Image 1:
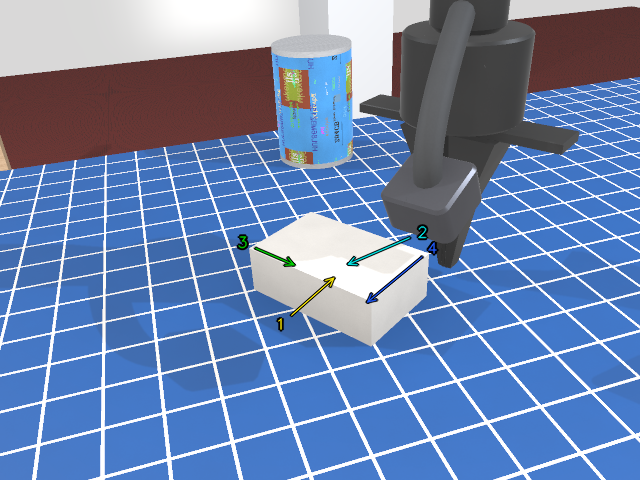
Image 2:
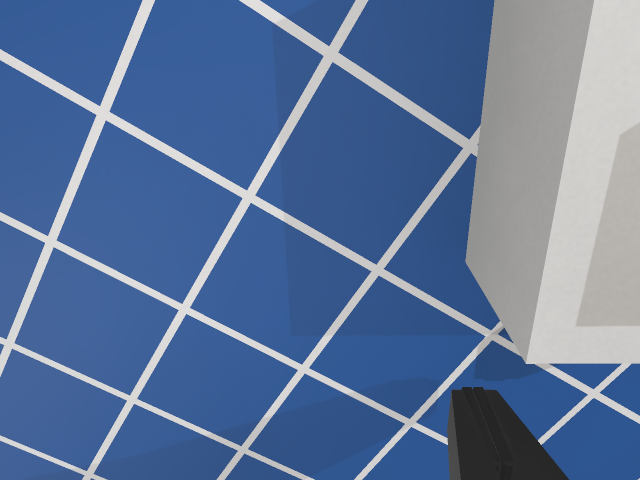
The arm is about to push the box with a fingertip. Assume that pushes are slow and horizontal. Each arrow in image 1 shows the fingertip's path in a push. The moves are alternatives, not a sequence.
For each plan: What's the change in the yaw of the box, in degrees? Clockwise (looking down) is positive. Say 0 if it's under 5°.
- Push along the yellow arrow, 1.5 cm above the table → 0
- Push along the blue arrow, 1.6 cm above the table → 40
